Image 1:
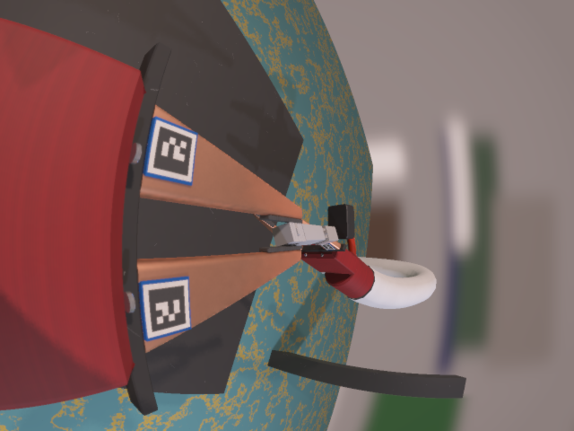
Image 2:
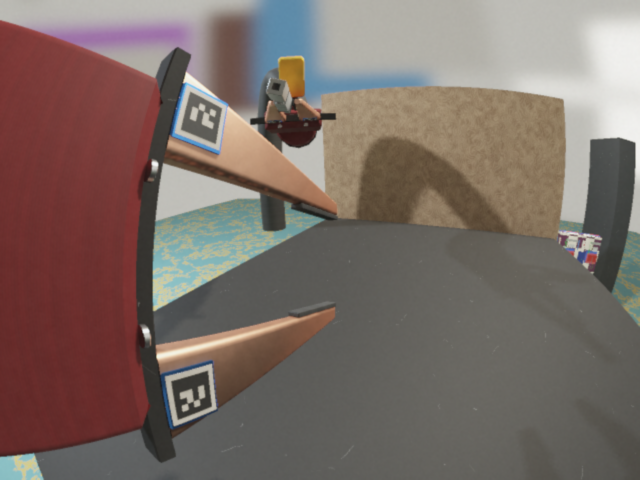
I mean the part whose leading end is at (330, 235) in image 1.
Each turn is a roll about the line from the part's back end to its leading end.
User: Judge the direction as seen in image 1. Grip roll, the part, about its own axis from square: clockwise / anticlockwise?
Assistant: anticlockwise

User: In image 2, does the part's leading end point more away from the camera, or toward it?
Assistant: toward

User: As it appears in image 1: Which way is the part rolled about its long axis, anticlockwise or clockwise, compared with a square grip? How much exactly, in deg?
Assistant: 18° anticlockwise
